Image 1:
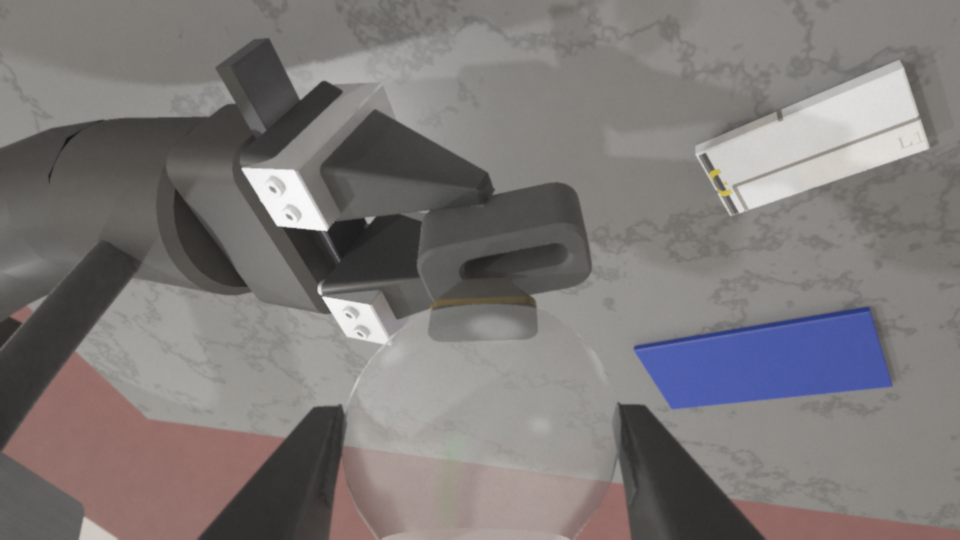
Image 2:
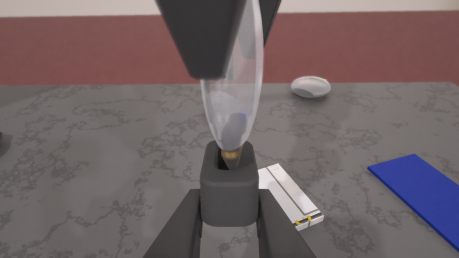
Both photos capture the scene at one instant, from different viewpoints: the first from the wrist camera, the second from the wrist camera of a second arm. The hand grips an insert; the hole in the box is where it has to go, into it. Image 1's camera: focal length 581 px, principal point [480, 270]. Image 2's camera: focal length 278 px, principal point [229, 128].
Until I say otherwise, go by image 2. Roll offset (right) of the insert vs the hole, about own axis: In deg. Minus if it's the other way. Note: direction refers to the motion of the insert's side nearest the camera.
-9

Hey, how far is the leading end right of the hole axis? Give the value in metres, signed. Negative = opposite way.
0.0032

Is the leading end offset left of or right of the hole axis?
right

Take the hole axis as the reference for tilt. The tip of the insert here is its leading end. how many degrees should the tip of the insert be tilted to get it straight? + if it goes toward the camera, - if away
+2°

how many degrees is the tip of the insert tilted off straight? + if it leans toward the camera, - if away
-2°

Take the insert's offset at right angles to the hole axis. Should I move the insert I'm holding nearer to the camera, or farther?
I should move it farther.

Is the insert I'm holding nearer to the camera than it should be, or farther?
It's nearer than it should be.

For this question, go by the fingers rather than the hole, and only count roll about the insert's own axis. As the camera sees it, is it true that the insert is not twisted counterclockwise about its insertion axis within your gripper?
No

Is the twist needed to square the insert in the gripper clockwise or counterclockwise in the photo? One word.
clockwise
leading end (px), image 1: [484, 283]
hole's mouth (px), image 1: [515, 264]
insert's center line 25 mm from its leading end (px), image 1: [481, 372]
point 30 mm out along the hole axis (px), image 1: [523, 374]
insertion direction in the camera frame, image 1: [-0.01, -0.68, 0.74]
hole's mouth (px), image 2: [226, 154]
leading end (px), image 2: [234, 161]
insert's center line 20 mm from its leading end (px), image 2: [234, 107]
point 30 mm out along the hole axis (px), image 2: [225, 75]
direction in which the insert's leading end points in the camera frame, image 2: [0.01, 0.93, 0.36]
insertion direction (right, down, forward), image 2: [0.00, 0.94, 0.33]
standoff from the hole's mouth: 0.0006 m
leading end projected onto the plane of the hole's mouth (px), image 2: [234, 163]
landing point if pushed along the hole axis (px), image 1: [484, 281]

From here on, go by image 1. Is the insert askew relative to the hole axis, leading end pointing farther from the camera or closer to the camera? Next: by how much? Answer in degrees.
0°
